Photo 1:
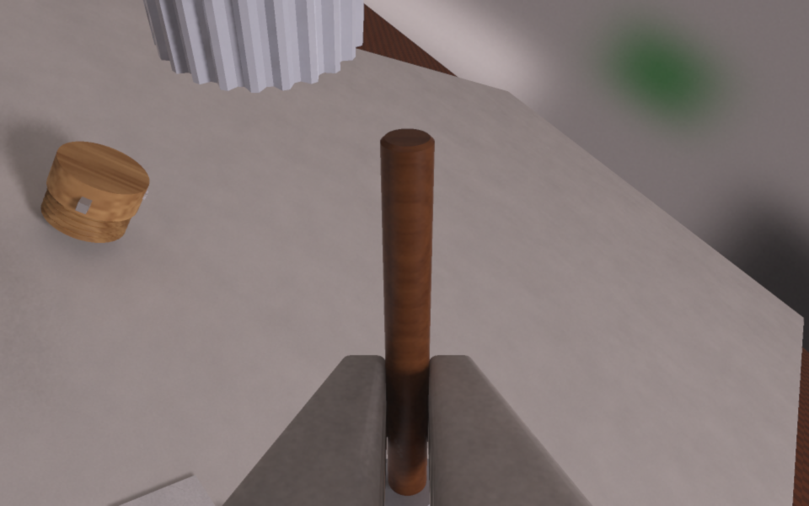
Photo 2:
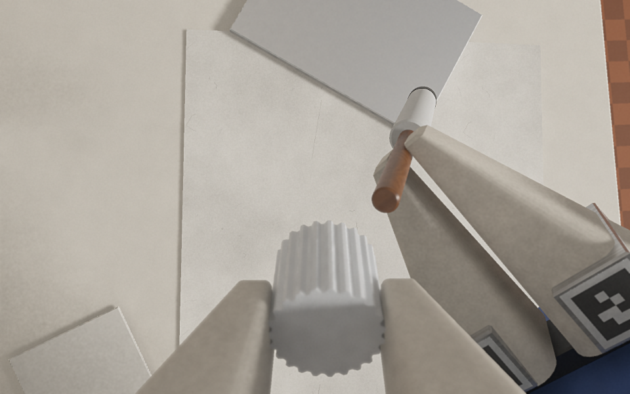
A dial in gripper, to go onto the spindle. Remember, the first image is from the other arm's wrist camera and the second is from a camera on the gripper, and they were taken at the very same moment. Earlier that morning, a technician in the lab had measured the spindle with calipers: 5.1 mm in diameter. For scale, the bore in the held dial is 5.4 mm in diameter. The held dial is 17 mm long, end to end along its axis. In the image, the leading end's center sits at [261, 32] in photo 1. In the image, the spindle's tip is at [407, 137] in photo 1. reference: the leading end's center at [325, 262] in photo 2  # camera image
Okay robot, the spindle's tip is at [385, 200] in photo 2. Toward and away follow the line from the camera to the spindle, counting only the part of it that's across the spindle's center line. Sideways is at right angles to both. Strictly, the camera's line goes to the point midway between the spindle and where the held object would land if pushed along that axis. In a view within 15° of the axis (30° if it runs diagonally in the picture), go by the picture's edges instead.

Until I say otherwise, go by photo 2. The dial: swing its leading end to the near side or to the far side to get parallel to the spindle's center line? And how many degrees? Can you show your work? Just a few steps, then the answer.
Leading end at [325, 262]
10 mm back along its center line: [326, 301]
If it were straight, that would be at [310, 291]
The difference has a component of 3.7 px to the far side
At about 5.42 px/mm, that's 3.7 / 5.42 = 0.7 mm
Its rear end leans asin(0.7 / 10) = 4° that way, so its leading end points to the near side
Answer: 4° to the far side
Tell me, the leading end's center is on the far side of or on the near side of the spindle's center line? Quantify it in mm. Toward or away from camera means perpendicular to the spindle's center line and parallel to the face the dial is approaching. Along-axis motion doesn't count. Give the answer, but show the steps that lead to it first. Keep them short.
Photo 2: leading end at [325, 262], spindle at [385, 200]
Photo 1: leading end at [261, 32], spindle at [407, 137]
Let g be the gap along the axis, d the offset away from photo 2's camera, and s the offset to the right in photo 2
s ≈ -5.1 mm
In photo 2 it looks 13.5 mm out along the axis: 0.37 g + 0.93 d + 0.07 s = 13.5
In photo 1 it looks 8.7 mm out along the axis: 0.92 g - 0.16 d - 0.34 s = 8.7
Solving: g = 9.5 mm, d = 11.1 mm
Answer: 11.1 mm to the far side
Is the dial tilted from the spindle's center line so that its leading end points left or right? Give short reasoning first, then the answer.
Leading end at [325, 262]
10 mm back along its center line: [326, 301]
If it were straight, that would be at [310, 291]
The difference has a component of 18.2 px right
At about 6.47 px/mm, that's 18.2 / 6.47 = 2.8 mm
Its rear end leans asin(2.8 / 10) = 16° that way, so its leading end points left
Answer: left
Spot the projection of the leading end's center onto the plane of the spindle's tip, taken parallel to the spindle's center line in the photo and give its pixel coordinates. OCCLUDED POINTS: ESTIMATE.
[337, 239]
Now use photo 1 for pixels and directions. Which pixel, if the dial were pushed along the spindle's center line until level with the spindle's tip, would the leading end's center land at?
[273, 138]
